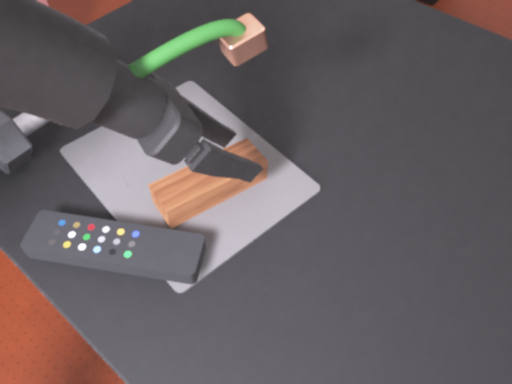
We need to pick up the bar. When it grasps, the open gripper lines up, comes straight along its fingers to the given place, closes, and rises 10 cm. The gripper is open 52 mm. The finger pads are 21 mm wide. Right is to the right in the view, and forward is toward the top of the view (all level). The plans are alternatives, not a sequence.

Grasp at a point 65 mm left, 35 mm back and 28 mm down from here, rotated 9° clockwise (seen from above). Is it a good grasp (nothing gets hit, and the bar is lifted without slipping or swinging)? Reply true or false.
false

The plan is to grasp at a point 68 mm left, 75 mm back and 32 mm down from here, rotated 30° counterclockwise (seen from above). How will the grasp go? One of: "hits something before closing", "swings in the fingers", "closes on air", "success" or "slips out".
hits something before closing

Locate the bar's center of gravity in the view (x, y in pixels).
[210, 181]
